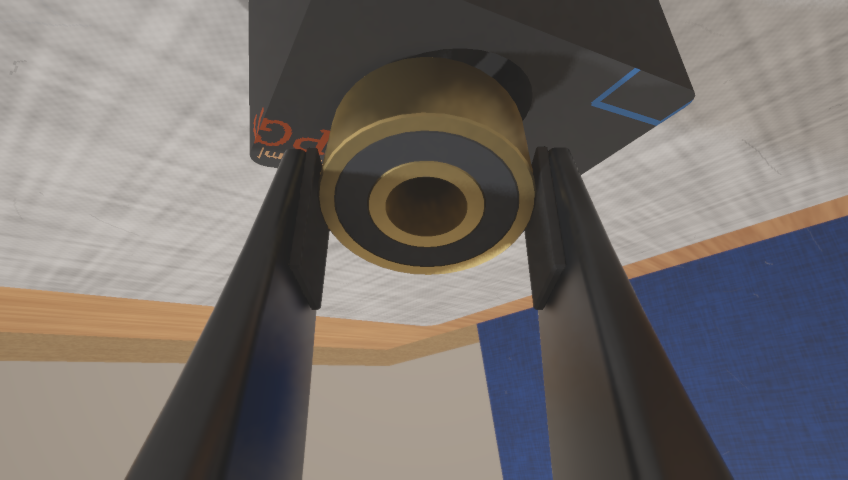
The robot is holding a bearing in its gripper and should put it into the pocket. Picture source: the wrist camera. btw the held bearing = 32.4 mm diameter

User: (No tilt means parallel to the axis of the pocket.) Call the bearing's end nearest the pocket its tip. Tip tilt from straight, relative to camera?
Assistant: 22° away from the camera.

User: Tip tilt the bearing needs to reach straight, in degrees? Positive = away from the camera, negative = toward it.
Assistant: -22°

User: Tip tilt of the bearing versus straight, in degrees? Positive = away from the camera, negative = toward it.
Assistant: +22°

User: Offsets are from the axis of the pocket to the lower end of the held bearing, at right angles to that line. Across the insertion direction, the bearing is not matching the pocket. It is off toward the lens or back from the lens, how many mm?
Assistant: Toward the lens, 2.0 mm.

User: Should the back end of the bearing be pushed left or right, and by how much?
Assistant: Right, 5°

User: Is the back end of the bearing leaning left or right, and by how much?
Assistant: Left, 5°

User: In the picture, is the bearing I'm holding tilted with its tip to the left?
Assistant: No

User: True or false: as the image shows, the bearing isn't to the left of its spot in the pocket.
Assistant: False

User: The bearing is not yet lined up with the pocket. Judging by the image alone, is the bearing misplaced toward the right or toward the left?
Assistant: Toward the left
